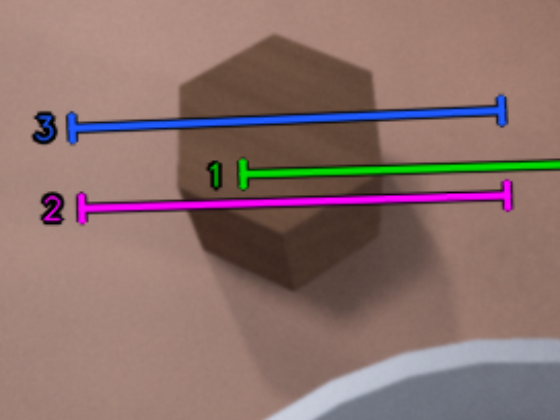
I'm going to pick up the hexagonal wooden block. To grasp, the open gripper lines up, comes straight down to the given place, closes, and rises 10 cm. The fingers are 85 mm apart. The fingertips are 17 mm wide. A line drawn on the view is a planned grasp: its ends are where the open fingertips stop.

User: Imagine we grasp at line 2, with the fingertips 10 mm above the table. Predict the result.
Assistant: It's held firmly, and lifts cleanly.
